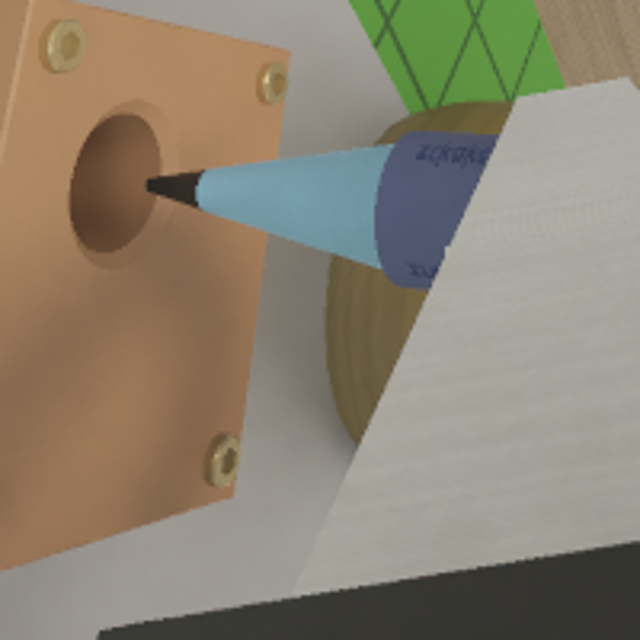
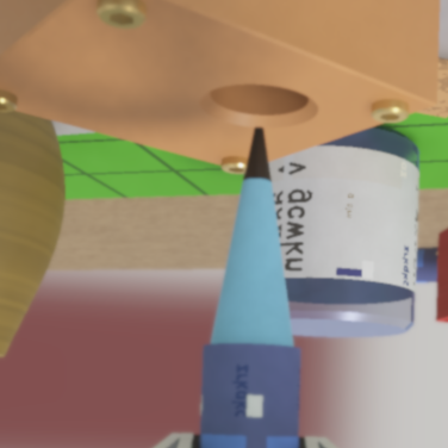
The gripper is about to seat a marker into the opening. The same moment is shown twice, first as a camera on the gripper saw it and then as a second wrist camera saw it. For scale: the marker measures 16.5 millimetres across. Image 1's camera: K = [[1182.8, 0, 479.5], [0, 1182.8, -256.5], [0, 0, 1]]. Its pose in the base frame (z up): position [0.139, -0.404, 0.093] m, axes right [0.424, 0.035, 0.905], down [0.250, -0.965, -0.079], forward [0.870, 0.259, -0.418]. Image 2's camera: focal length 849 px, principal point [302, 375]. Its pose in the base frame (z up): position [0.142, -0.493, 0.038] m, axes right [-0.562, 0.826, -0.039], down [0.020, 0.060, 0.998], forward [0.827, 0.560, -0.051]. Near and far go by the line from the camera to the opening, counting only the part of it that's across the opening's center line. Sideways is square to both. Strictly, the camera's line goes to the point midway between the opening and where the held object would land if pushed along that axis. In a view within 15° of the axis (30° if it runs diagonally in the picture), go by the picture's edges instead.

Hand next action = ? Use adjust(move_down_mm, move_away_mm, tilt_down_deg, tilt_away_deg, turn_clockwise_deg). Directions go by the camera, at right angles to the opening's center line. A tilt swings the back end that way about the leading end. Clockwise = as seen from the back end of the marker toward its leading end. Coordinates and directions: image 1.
adjust(0.0, 0.1, 0, 0, 0)
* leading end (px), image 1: [149, 184]
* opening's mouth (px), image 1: [127, 182]
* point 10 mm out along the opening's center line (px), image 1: [190, 189]
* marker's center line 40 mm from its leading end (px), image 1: [430, 209]
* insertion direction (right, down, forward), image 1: [-0.90, 0.08, 0.42]
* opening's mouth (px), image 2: [259, 107]
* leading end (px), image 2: [259, 128]
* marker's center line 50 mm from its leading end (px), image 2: [249, 421]
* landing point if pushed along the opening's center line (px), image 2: [259, 107]
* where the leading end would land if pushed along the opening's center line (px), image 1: [126, 182]
